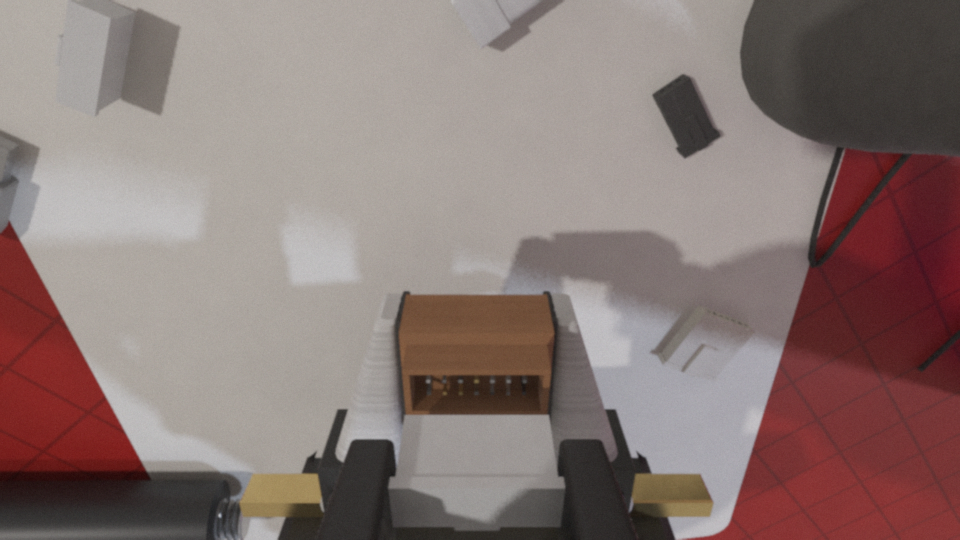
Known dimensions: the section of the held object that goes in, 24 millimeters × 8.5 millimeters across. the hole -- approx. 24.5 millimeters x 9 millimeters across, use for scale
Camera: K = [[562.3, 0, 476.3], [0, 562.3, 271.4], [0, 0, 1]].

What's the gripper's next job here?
It's lined up and straight, so push it straight in.

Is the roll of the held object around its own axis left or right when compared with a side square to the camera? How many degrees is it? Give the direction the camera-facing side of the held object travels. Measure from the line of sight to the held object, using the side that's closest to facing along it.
0°

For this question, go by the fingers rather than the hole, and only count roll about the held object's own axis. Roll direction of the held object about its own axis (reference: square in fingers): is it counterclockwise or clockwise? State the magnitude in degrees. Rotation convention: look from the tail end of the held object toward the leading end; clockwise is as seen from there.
0°

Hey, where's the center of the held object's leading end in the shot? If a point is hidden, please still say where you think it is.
[476, 431]

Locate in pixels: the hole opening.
[476, 393]

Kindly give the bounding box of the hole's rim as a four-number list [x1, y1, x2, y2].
[409, 374, 543, 410]

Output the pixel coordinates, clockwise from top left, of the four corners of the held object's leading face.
[404, 413], [548, 413], [545, 448], [408, 448]

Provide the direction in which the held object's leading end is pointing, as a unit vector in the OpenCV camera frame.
[0.00, -0.52, 0.85]

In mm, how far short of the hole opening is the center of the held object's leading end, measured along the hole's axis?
9.5 mm

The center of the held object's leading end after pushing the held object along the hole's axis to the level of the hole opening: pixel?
[476, 392]
